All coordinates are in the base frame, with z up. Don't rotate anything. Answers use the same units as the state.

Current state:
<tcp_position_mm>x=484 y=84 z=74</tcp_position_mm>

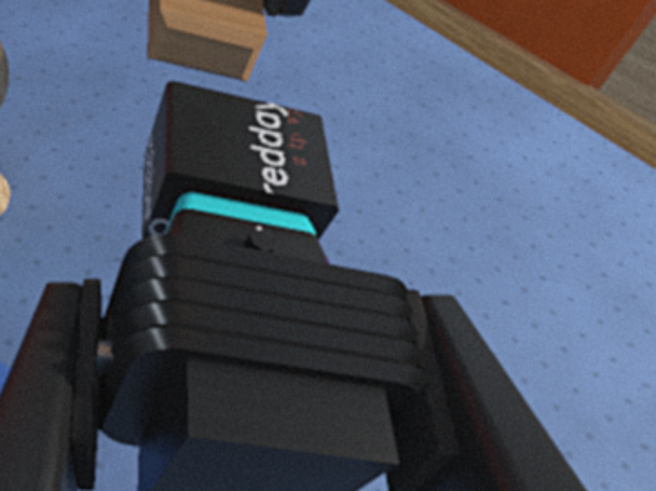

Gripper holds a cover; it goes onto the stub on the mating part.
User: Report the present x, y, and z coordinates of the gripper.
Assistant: x=484 y=84 z=74
